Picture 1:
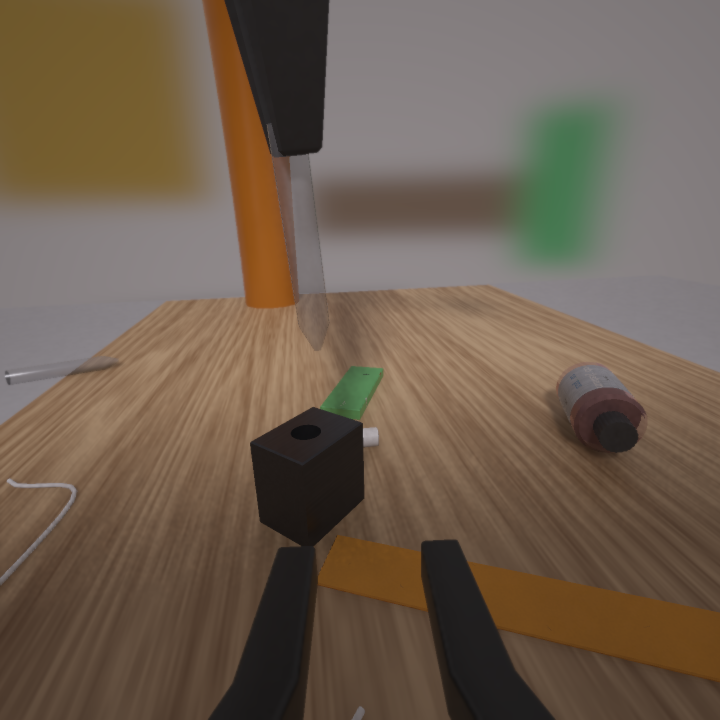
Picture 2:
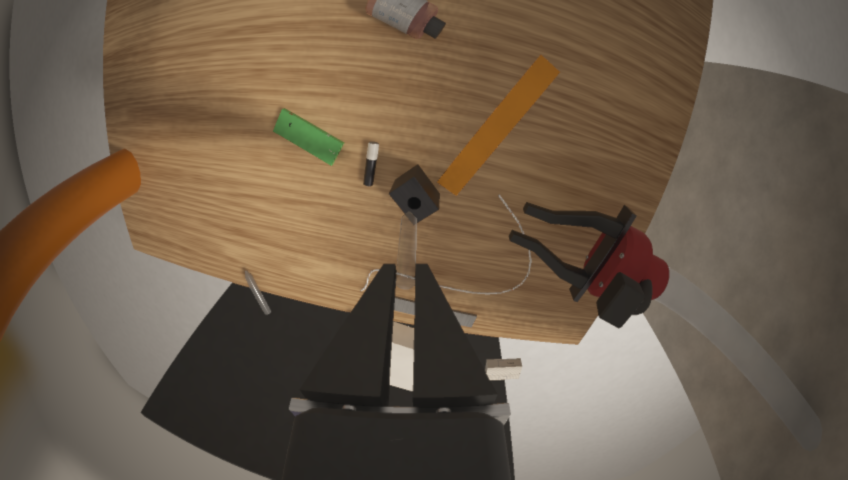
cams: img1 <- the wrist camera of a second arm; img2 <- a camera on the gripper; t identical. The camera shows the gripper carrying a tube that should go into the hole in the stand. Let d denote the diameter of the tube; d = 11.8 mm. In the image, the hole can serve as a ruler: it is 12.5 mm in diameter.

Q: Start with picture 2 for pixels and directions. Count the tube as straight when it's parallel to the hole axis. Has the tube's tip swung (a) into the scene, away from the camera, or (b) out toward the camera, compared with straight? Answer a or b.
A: b
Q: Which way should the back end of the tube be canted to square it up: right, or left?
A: It should be canted left.
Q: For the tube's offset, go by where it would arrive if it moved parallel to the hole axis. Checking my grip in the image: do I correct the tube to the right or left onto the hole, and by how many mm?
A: Right, 2.0 mm
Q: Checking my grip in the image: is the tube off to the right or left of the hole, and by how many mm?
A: Left, 2.0 mm
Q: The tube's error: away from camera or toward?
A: Toward the camera.
